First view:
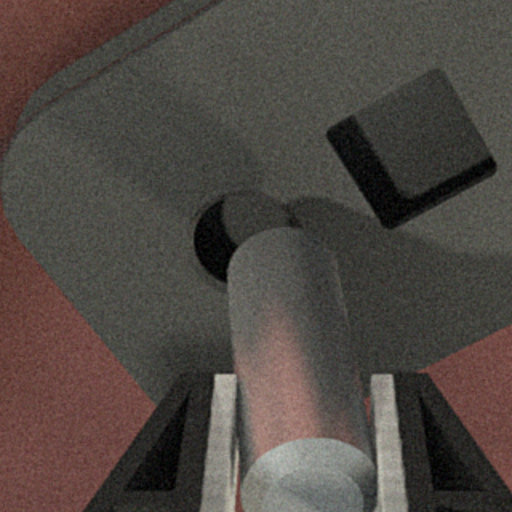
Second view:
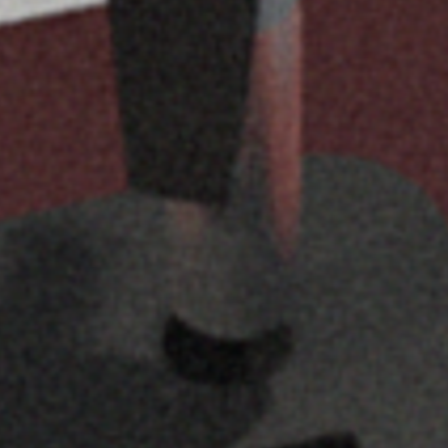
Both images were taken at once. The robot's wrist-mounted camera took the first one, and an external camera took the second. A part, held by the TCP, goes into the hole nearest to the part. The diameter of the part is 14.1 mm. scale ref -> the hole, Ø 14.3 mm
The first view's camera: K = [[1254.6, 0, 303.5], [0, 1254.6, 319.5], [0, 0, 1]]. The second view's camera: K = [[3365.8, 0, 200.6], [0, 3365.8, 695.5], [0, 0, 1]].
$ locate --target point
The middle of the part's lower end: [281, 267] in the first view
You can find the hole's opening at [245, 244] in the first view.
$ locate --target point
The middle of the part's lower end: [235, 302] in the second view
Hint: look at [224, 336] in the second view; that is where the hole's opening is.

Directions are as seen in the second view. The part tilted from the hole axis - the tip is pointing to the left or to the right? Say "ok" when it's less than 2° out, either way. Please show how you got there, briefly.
Tip at [235, 302]
10 mm back along its center line: [233, 236]
If it were straight, that would be at [238, 234]
The difference has a component of 4.5 px to the left
At about 9.53 px/mm, that's 4.5 / 9.53 = 0.5 mm
Its rear end leans asin(0.5 / 10) = 3° that way, so its tip points to the right
Answer: Right
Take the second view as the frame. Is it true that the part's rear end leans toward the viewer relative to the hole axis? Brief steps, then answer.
If it were straight, the part would be seen about 46° from end-on
It's seen about 43° from end-on
Its rear end leans 46 - 43 = 3° toward the viewer, so its tip points away from the viewer
Answer: Yes
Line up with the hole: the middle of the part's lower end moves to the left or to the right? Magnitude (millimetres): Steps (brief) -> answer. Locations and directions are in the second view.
Tip at [235, 302], hole at [224, 336]
Gap along the axis ≈ 10.2 mm
Pushed straight in, it lands at [232, 369]
Its miss has a component of 9.6 px to the right
Scale that way ≈ 9.08 px/mm
Offset = 9.6 / 9.08 = 1.1 mm
Answer: 1.1 mm left
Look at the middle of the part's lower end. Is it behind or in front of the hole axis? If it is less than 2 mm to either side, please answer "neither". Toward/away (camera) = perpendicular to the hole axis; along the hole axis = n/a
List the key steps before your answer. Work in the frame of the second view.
The second view: tip at [235, 302], hole at [224, 336]
The first view: tip at [281, 267], hole at [245, 244]
Let g be the gap along the axis, d the offset away from the second view's camera, and s the offset to the right in the second view
s ≈ 1.1 mm
In the second view it looks 3.6 mm out along the axis: 0.71 g + 0.71 d = 3.6
In the first view it looks 4.7 mm across the axis (right is positive): -0.97 d - 0.22 s = 4.7
Solving: g = 10.2 mm, d = -5.1 mm
Answer: In front
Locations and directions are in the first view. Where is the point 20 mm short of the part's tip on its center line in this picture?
[293, 356]
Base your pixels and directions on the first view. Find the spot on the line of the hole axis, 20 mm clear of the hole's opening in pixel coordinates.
[243, 320]
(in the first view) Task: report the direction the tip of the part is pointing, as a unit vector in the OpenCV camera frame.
[-0.08, -0.55, 0.83]
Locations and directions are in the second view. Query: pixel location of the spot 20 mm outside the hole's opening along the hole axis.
[229, 201]
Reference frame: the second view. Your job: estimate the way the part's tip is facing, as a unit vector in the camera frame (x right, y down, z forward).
[0.03, 0.59, 0.80]
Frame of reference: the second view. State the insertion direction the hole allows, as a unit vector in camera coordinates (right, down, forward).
[-0.02, 0.63, 0.78]
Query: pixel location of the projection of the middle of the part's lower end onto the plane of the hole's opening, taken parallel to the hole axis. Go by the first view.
[280, 231]
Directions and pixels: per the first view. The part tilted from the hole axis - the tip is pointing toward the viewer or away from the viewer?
Toward
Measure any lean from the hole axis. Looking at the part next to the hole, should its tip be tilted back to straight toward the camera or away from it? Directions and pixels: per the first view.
Its tip should be tilted back away from the camera.
